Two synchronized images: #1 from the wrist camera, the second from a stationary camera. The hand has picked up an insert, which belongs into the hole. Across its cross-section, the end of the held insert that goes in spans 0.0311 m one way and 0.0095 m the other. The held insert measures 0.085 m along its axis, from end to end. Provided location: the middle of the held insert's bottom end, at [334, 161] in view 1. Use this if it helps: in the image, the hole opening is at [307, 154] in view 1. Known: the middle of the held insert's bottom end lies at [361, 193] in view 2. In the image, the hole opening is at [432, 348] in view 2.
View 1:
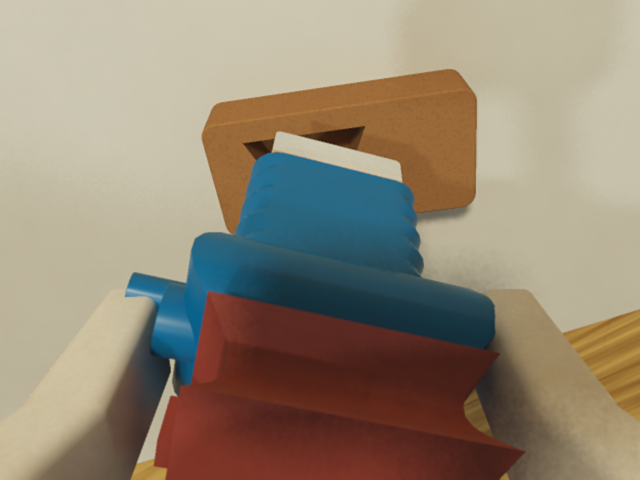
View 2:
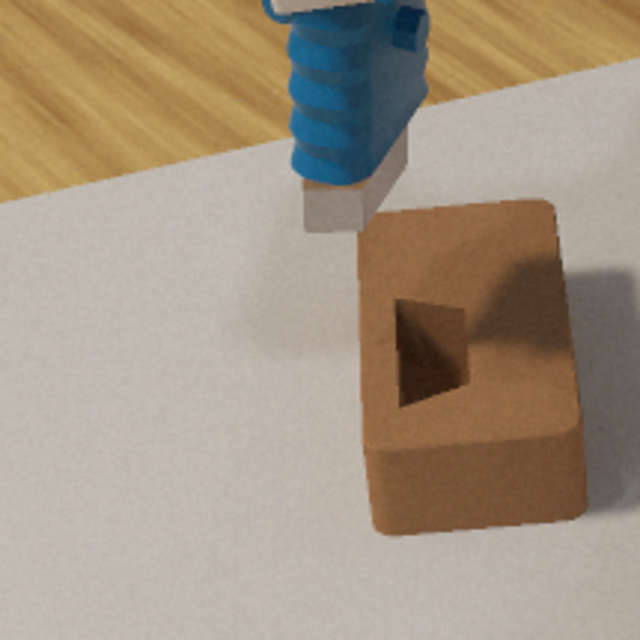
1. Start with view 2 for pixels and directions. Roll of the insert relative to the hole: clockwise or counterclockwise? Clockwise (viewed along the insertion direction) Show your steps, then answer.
Across its tip, its midline runs from [338, 188] to [384, 199]
Matched to the hole, that would run from [336, 194] to [386, 193]
So it's rolled about 23° clockwise
=> clockwise
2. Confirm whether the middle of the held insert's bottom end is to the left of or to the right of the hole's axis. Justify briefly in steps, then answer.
Tip at [361, 193], hole at [432, 348]
Gap along the axis ≈ 28.5 mm
Pushed straight in, it lands at [377, 328]
Its miss has a component of 52.7 px left
Scale that way ≈ 5.35 px/mm
Offset = 52.7 / 5.35 = 9.9 mm
=> left
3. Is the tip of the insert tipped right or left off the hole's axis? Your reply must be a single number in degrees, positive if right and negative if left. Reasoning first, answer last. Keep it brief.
Tip at [361, 193]
30 mm back along its center line: [359, 46]
If it were straight, that would be at [343, 40]
The difference has a component of 15.3 px right
At about 5.78 px/mm, that's 15.3 / 5.78 = 2.6 mm
Its back end leans asin(2.6 / 30) = 5° that way, so its tip points left
=> -5
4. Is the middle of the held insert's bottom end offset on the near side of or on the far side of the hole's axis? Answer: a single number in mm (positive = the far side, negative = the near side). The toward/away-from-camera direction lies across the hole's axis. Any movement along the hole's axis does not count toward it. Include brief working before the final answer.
View 2: tip at [361, 193], hole at [432, 348]
View 1: tip at [334, 161], hole at [307, 154]
Let g be the gap along the axis, d the offset away from view 2's camera, and s the offset to the right in view 2
s ≈ -9.8 mm
In view 2 it looks 28.6 mm out along the axis: 0.84 g + 0.55 d + 0.01 s = 28.6
In view 1 it looks 6.7 mm across the axis (right is positive): 0.98 d + 0.19 s = 6.7
Solving: g = 28.4 mm, d = 8.7 mm
=> +8.7
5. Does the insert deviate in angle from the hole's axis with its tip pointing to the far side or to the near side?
far side
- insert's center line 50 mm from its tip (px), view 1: [326, 306]
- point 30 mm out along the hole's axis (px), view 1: [306, 203]
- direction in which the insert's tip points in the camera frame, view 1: [0.05, -0.63, 0.77]
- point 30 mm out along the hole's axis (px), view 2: [417, 205]
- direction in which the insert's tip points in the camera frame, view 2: [-0.02, 0.69, 0.73]
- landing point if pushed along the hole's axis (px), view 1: [330, 119]
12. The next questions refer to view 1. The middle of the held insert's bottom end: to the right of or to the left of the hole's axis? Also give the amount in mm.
right, 7.3 mm
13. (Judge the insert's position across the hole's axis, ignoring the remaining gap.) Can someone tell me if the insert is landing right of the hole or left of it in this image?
It's landing right of it.
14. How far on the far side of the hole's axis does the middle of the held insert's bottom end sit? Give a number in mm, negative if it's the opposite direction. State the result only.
-11.0
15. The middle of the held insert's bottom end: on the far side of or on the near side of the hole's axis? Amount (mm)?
near side, 11.0 mm
